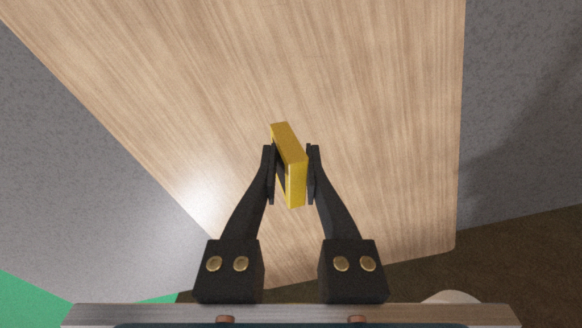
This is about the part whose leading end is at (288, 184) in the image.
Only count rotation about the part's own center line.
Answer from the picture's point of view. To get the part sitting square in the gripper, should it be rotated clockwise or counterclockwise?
clockwise

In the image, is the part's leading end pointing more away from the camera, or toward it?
away

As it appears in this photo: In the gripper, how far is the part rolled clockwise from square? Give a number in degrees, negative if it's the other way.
-18

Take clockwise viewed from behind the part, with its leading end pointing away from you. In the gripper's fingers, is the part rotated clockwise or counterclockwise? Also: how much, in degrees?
18 degrees counterclockwise

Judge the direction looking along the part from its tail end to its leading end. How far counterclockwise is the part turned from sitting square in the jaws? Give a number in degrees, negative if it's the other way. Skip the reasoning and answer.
18
